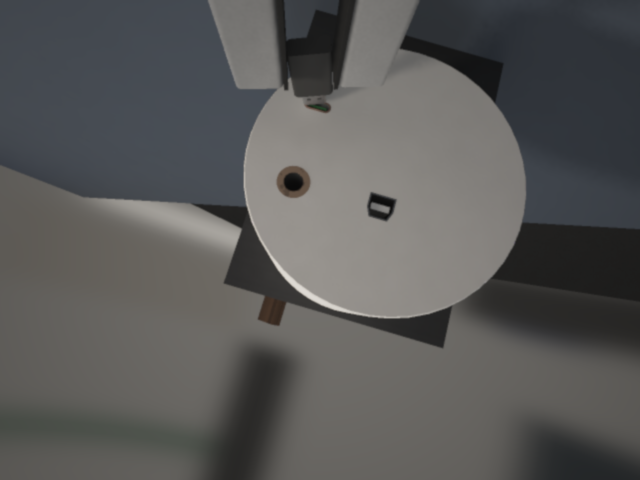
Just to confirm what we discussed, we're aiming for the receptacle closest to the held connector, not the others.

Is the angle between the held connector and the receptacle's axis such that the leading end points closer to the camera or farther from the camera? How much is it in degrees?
farther, 2°
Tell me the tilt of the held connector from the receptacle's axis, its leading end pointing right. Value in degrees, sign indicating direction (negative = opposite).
6
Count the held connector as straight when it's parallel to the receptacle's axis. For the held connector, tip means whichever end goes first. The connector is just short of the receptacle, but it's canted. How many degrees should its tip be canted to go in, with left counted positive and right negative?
+6°
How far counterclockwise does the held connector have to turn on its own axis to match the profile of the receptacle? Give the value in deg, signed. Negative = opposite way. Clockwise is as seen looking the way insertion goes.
-18
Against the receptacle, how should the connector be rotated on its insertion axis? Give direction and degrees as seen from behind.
Clockwise 18°
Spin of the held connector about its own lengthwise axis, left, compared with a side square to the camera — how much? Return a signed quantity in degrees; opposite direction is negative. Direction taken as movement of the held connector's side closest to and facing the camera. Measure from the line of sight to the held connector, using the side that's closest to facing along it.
4
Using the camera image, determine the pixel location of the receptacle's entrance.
(317, 105)
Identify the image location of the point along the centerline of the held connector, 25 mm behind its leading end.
(308, 48)
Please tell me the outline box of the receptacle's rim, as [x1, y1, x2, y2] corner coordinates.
[305, 99, 329, 111]
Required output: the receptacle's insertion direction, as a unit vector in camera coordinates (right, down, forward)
[-0.04, 0.16, 0.99]
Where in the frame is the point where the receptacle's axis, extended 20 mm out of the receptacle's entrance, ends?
(321, 64)
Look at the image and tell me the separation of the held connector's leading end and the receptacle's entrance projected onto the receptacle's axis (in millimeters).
0.6 mm
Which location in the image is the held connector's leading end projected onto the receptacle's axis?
(317, 104)
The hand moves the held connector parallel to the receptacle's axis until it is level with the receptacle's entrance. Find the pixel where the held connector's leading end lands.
(314, 102)
